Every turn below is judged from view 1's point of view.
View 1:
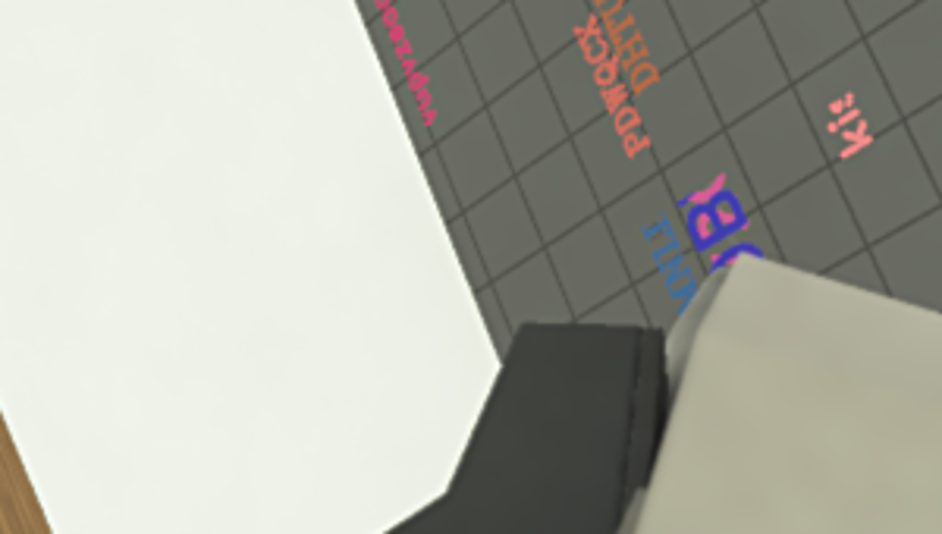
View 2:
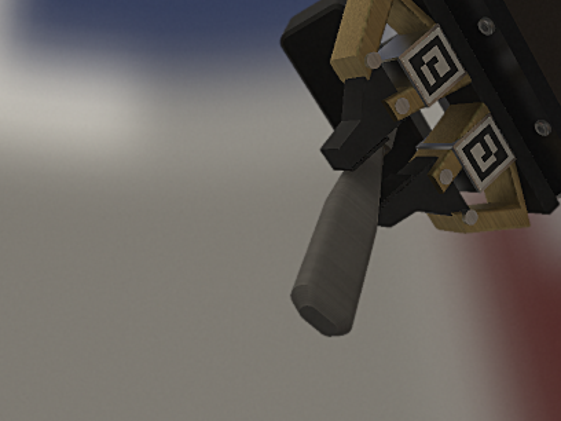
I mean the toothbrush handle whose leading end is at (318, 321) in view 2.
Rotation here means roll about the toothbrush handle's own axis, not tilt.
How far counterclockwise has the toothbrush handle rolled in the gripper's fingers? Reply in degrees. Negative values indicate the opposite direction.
-16
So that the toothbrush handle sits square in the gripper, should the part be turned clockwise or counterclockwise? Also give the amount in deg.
counterclockwise, 16°
